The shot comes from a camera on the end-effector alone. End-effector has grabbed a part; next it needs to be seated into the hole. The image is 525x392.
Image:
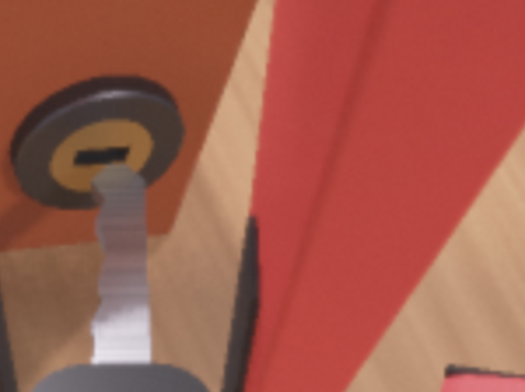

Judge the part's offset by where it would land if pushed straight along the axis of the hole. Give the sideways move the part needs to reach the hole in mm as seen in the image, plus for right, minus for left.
-1.1 mm
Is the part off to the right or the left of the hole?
It's off to the right.
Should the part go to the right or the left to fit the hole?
It should go to the left.
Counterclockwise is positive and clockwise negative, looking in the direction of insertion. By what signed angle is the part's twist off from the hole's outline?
+11°
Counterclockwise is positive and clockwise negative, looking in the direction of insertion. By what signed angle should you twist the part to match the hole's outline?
-11°
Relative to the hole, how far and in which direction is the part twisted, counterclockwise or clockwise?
It's twisted 11° counterclockwise.
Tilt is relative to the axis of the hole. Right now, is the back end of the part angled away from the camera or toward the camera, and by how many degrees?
Toward the camera, 18 degrees
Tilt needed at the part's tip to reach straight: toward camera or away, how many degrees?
Toward, 18°
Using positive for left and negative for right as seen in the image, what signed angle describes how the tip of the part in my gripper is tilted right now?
-11°
